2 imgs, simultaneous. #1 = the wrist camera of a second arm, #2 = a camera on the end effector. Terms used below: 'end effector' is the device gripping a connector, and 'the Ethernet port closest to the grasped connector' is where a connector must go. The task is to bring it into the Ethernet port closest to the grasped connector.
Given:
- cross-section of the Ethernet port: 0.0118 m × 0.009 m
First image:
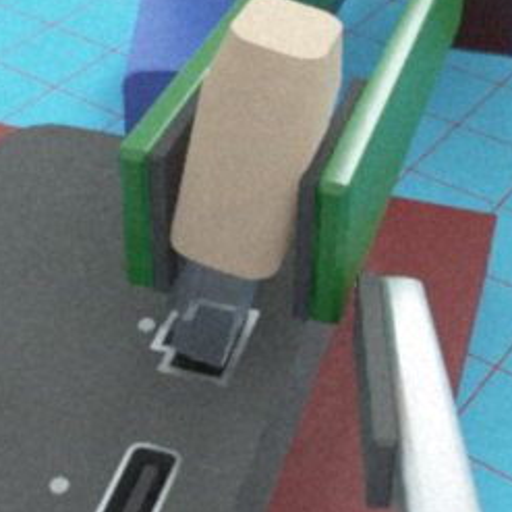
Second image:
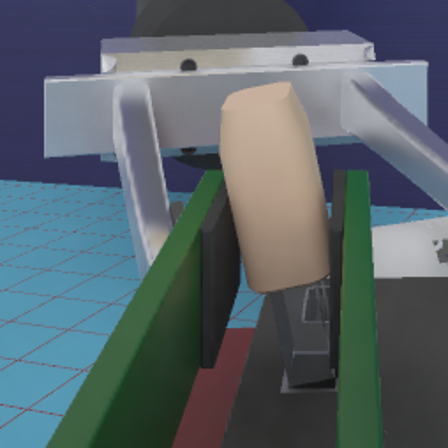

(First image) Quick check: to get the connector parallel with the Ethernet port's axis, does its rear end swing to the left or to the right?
left

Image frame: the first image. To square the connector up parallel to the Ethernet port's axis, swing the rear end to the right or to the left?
left

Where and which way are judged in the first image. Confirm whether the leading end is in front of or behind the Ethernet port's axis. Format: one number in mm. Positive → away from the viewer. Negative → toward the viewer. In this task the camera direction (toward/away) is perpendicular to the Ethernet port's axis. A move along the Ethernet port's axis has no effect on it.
0

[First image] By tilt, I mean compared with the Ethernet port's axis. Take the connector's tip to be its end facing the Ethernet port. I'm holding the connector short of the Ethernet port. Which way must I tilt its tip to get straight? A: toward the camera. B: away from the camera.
B

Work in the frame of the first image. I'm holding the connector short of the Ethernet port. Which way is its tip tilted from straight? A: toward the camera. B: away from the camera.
A
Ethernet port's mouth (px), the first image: [209, 340]
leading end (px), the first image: [210, 332]
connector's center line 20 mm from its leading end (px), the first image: [243, 200]
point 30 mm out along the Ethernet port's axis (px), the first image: [204, 138]
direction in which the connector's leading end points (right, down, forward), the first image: [-0.20, 0.75, 0.63]
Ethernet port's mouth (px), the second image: [313, 370]
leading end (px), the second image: [313, 361]
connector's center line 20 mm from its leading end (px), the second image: [286, 233]
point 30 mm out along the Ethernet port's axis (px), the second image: [310, 168]
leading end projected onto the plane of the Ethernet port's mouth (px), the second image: [313, 370]
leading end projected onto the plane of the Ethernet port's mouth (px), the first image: [210, 340]
